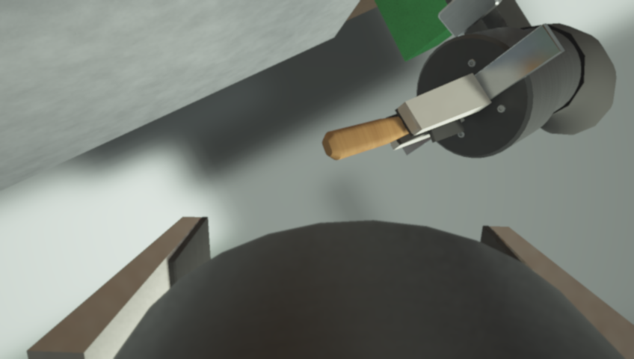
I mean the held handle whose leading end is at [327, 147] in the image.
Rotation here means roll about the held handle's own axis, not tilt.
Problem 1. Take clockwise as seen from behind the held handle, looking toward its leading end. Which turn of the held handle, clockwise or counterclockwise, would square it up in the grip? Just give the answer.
clockwise
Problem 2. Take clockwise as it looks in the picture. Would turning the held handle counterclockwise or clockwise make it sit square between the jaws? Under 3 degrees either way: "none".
counterclockwise
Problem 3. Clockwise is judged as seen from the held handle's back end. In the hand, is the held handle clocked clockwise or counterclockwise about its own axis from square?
counterclockwise
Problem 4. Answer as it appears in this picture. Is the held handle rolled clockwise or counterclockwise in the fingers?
clockwise
